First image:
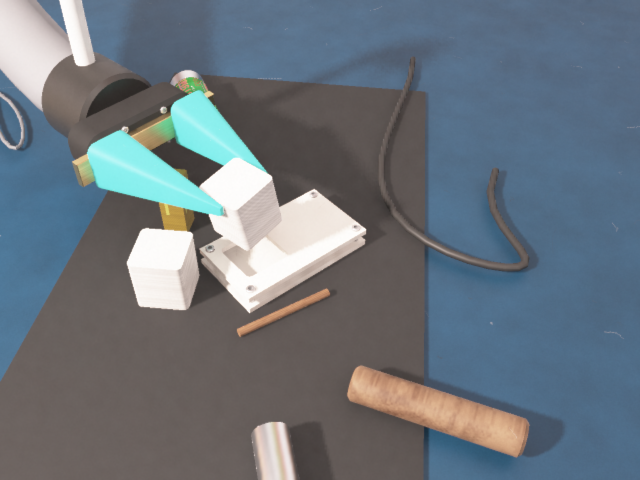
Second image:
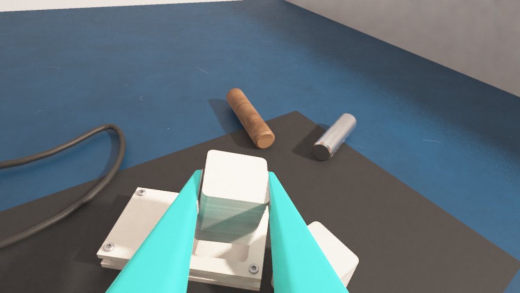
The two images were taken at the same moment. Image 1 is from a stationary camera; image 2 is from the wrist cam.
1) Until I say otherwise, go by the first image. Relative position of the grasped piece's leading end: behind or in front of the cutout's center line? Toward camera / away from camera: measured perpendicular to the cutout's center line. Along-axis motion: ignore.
Behind

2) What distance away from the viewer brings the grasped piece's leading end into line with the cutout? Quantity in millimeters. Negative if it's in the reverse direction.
-4

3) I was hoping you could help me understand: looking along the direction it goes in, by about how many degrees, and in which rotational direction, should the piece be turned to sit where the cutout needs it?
9° clockwise

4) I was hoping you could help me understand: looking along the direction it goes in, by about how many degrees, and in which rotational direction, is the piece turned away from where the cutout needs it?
9° counterclockwise

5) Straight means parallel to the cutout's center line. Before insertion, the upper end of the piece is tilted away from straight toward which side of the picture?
Left

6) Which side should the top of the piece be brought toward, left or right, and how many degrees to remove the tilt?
Right, 9°

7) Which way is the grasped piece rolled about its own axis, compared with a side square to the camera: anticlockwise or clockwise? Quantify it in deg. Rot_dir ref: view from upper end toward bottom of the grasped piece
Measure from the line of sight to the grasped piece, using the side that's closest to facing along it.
Anticlockwise, 32°

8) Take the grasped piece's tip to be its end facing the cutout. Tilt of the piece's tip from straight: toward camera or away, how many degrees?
Away, 5°

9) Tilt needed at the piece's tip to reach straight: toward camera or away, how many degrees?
Toward, 5°
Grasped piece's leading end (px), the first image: [248, 223]
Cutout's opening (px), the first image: [254, 252]
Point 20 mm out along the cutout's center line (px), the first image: [252, 232]
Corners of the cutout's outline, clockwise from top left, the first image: [219, 249], [260, 228], [290, 254], [248, 278]
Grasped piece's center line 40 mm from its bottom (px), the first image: [235, 183]
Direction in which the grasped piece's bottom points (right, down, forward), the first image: [0.12, 0.64, 0.76]
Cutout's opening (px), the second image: [225, 235]
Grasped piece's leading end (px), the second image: [224, 218]
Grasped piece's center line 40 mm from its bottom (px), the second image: [237, 175]
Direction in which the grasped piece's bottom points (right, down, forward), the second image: [-0.24, 0.75, 0.61]
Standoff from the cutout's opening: 25 mm
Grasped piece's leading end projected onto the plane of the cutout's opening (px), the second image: [224, 241]
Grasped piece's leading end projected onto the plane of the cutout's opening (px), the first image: [250, 249]
